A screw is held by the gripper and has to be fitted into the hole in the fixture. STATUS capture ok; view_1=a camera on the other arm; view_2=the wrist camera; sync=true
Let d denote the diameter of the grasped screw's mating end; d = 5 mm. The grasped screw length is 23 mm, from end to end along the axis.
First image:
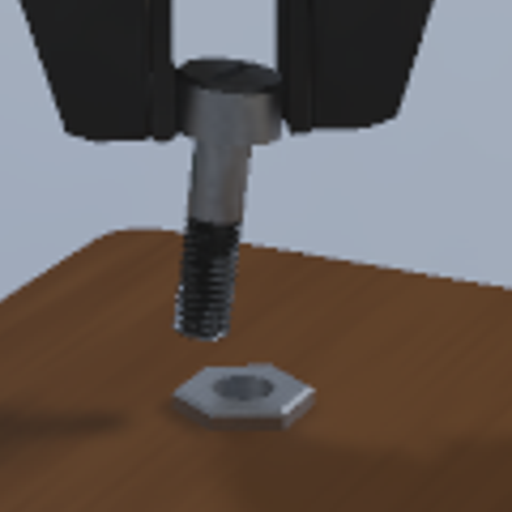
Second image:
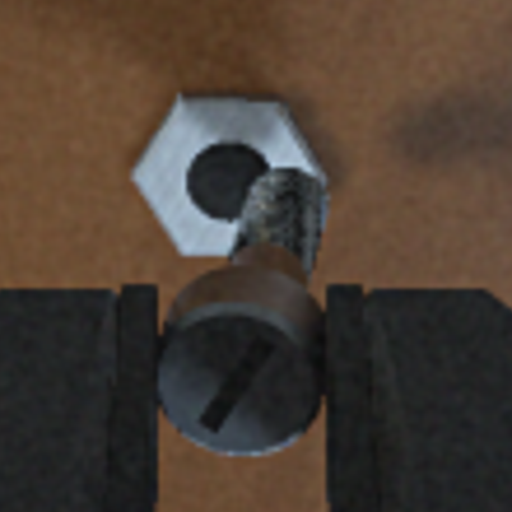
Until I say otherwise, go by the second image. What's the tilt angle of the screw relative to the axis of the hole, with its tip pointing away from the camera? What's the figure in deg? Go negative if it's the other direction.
-1
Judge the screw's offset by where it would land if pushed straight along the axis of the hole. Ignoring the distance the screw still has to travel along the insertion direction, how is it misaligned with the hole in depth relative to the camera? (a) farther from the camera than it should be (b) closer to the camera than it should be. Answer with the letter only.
b
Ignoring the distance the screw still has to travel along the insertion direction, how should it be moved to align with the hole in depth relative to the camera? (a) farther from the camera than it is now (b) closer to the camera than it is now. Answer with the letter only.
a
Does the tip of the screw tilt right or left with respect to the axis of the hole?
right
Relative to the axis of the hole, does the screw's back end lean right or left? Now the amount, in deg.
6° left
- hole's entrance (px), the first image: (243, 387)
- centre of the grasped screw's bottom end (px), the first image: (201, 331)
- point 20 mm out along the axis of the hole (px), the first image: (245, 168)
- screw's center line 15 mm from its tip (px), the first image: (220, 163)
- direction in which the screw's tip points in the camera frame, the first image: [-0.10, 0.91, 0.40]
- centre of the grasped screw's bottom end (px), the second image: (288, 201)
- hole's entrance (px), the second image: (229, 182)
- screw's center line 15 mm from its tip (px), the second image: (255, 316)
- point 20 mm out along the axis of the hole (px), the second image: (217, 327)
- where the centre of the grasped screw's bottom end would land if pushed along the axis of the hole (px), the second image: (290, 161)
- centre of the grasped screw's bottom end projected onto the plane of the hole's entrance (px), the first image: (200, 395)
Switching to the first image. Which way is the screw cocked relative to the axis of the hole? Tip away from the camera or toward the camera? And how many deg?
1° toward
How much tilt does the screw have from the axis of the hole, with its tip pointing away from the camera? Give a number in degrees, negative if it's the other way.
-1
